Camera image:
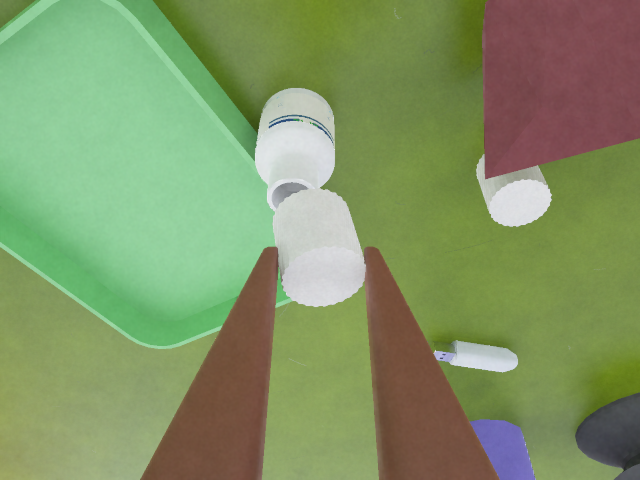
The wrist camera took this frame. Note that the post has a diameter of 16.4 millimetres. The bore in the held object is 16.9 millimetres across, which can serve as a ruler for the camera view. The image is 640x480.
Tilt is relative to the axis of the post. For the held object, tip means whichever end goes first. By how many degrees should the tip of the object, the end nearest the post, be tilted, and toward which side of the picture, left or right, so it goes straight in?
9.4° to the right
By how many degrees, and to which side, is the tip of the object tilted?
9.4° to the left
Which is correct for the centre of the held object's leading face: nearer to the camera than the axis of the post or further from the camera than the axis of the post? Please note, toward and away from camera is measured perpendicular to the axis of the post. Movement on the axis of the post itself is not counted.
nearer
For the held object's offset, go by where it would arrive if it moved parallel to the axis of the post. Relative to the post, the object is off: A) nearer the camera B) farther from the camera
A
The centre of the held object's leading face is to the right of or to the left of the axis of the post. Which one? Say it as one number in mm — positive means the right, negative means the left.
5.9
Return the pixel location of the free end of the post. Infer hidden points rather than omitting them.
(292, 199)
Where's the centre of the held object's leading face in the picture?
(311, 219)
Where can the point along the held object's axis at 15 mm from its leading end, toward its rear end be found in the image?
(319, 254)
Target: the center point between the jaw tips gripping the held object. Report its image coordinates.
(321, 255)
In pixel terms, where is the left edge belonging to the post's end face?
(266, 197)
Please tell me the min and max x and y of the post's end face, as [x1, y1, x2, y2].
[266, 178, 318, 218]
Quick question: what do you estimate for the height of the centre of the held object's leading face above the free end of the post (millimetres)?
14.3
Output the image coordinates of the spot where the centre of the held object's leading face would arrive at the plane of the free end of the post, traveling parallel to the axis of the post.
(311, 189)
